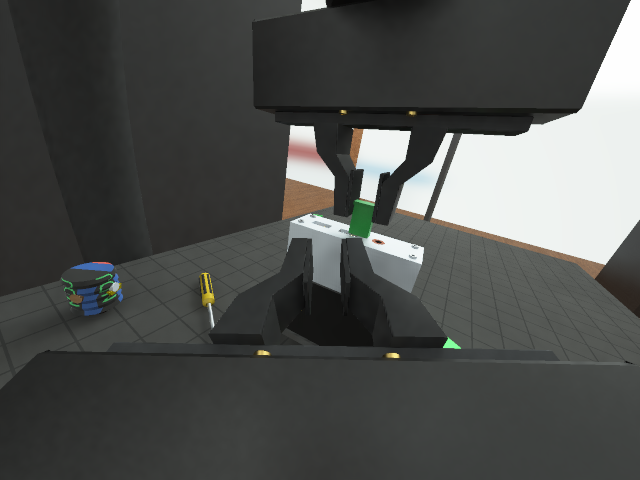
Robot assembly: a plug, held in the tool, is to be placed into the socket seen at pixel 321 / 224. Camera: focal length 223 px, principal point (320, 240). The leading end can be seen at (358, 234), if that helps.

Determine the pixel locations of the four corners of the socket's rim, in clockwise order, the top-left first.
(311, 222), (315, 220), (332, 225), (328, 228)

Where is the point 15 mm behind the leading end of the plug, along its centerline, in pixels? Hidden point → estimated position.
(364, 212)

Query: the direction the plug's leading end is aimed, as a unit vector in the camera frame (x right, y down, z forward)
[-0.15, 0.91, 0.39]

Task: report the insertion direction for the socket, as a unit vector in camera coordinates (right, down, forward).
[-0.15, 0.91, 0.39]

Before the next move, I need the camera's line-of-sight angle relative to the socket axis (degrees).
71

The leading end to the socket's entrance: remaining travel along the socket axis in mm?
1.4 mm

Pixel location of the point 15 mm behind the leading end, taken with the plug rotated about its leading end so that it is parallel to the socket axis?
(364, 212)

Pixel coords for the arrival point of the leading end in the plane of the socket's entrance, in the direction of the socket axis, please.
(358, 236)

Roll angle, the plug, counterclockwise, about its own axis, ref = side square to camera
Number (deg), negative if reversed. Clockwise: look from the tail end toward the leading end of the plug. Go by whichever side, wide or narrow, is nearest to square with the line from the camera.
-12

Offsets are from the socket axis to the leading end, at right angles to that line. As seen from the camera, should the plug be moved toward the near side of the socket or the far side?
far

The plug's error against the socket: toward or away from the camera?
Toward

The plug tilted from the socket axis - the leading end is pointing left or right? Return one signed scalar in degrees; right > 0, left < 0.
0

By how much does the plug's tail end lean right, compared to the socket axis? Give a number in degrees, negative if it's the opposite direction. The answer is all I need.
0

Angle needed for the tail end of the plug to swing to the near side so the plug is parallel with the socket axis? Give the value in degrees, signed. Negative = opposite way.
0
